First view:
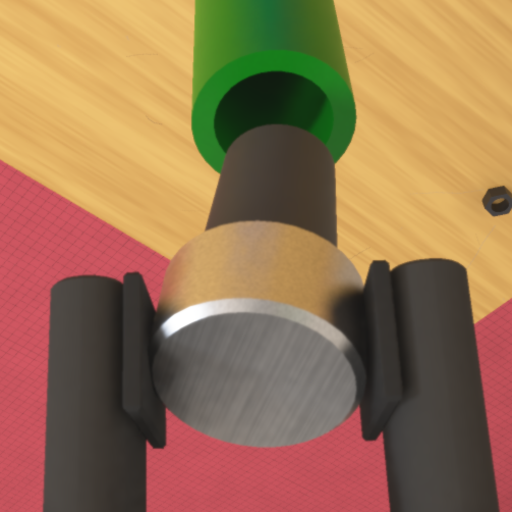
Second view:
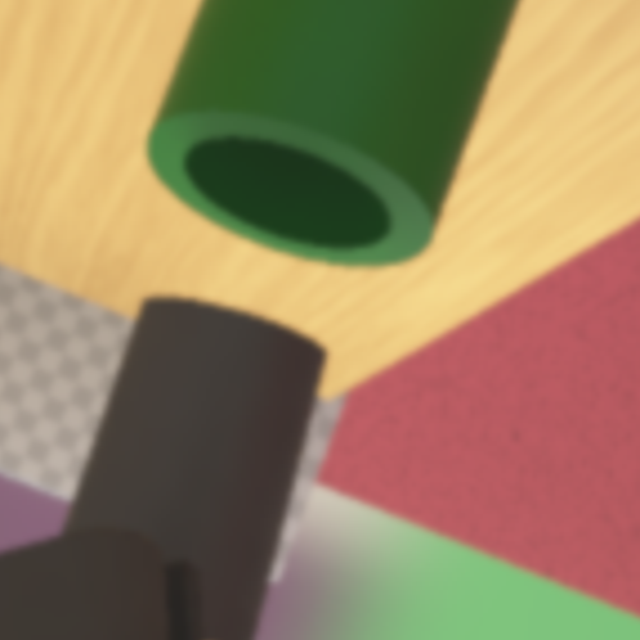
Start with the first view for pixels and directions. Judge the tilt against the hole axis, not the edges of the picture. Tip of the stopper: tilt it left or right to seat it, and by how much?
Left by 7°
